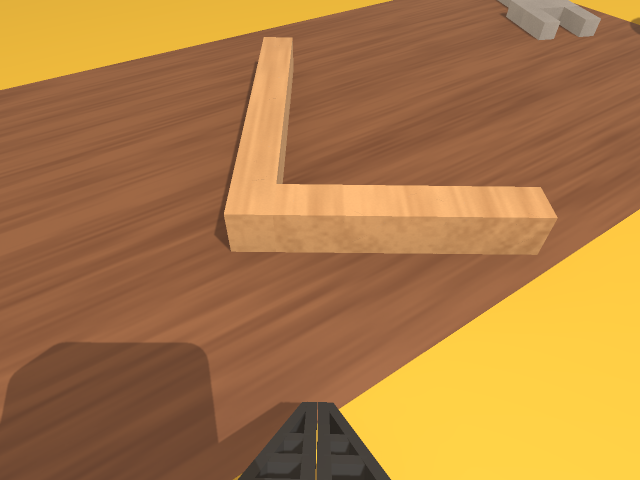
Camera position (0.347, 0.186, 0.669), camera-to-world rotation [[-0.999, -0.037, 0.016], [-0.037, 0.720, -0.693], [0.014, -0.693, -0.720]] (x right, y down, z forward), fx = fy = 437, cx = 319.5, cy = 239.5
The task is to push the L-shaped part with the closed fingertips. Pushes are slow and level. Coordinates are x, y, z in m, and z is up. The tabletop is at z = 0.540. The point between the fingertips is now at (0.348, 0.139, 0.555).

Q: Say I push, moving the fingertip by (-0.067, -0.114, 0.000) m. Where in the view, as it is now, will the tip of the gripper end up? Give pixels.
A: (480, 162)

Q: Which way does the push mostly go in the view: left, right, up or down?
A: up

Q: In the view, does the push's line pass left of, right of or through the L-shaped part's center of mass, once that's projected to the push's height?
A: Right of it

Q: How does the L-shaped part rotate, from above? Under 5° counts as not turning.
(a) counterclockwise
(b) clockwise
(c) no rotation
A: a
